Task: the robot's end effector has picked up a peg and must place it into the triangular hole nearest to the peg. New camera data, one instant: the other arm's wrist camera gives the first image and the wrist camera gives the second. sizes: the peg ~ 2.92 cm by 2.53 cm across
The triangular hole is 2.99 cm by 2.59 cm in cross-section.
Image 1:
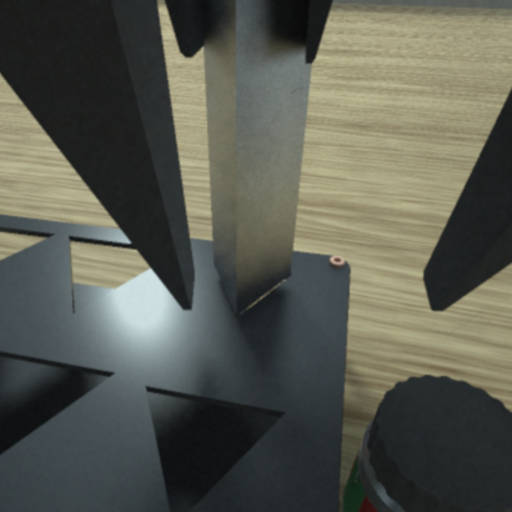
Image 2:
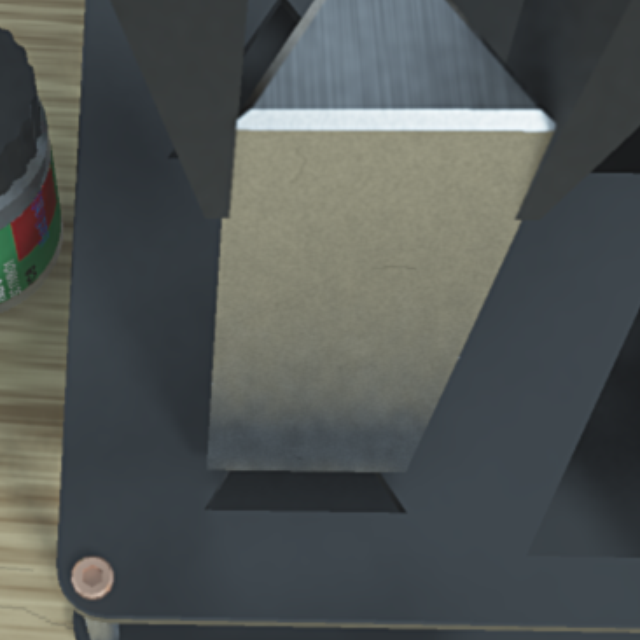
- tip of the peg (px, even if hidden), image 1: (247, 286)
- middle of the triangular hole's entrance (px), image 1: (249, 283)
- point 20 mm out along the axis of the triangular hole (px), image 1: (250, 238)
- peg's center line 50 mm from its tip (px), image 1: (249, 153)
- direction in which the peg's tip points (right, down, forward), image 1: [0.01, 0.74, 0.67]
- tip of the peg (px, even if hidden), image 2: (302, 419)
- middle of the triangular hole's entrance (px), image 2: (302, 455)
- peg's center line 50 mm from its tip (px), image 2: (337, 268)
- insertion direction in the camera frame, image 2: [0.03, 0.51, 0.86]
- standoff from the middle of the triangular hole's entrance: 2 mm
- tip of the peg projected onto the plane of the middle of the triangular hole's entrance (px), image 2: (301, 425)
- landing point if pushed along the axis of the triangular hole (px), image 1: (246, 291)

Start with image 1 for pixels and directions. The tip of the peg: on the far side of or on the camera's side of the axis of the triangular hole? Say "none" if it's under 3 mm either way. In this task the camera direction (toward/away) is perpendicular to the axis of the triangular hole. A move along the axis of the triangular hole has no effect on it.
camera's side

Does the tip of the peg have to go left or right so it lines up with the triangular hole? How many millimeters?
right, 1 mm

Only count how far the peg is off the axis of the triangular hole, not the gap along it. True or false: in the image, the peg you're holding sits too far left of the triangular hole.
True

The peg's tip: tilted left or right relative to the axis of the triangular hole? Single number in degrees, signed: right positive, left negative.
0
